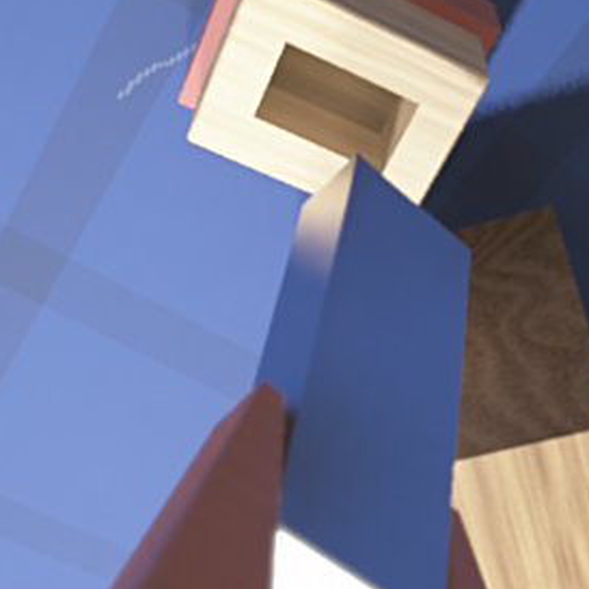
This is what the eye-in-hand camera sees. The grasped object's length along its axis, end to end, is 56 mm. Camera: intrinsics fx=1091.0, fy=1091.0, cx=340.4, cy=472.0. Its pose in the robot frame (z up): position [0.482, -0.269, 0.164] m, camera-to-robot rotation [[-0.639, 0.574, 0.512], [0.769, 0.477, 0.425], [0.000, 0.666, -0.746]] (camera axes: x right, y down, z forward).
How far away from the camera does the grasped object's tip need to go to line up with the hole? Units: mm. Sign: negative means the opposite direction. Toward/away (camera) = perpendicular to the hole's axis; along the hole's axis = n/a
-3.4

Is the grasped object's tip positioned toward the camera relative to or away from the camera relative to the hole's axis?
Away

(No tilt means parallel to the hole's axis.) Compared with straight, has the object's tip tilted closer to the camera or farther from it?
Closer to the camera.

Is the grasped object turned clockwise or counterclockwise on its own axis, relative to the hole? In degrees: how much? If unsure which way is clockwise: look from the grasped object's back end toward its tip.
Clockwise, 16°

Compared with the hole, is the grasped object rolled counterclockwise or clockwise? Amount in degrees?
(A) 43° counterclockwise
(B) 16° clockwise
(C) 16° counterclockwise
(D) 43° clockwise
B

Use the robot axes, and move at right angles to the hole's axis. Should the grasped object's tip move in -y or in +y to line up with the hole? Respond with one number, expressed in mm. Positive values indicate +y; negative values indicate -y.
-6.7

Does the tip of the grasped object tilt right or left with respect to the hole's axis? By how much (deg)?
Right, 7°

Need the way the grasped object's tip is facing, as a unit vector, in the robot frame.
[-0.13, 0.05, -0.99]

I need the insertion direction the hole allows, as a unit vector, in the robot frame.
[0.00, 0.00, -1.00]

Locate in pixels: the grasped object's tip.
(387,226)

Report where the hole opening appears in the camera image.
(336,110)

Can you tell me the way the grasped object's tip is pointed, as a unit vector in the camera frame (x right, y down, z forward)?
[0.12, -0.71, 0.70]

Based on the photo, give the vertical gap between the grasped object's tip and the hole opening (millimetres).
24.9 mm

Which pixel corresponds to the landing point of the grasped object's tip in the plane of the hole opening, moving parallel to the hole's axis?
(381,133)

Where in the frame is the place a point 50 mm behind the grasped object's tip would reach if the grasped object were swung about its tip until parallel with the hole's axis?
(406,529)
